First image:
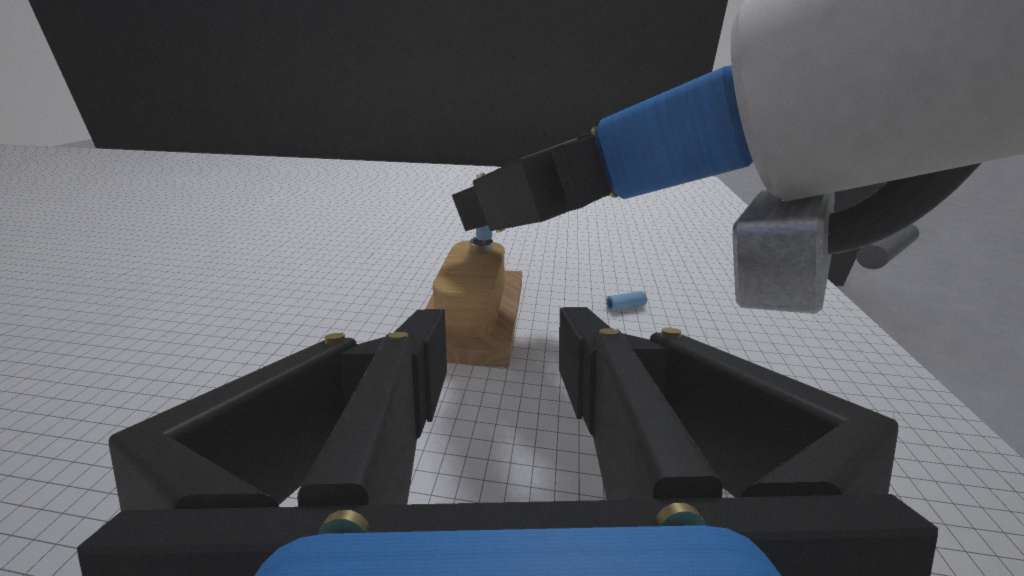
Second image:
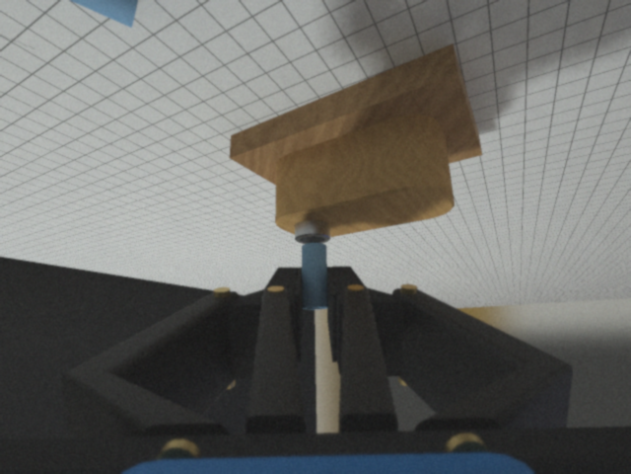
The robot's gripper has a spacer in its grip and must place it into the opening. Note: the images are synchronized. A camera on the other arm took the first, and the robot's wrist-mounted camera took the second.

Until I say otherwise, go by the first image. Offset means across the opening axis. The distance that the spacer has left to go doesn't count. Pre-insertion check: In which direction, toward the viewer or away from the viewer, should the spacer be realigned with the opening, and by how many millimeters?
Away from the viewer, 2 mm
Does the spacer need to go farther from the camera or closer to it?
Farther from the camera, by 2 mm.
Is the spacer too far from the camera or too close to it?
Too close to the camera, by 2 mm.
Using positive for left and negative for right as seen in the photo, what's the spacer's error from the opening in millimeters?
-2 mm
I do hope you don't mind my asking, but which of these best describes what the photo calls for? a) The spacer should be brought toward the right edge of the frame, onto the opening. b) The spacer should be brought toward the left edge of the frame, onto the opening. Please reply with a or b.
b
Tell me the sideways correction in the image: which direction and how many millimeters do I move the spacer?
Left, 2 mm
